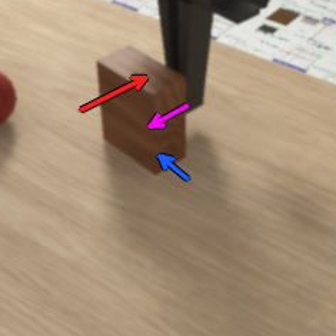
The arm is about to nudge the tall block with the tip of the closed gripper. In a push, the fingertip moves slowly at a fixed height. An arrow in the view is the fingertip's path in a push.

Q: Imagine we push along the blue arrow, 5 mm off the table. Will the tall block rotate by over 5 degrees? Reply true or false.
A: false

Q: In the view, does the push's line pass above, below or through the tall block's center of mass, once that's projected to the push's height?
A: Through it

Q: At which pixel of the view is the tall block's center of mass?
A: (142, 109)
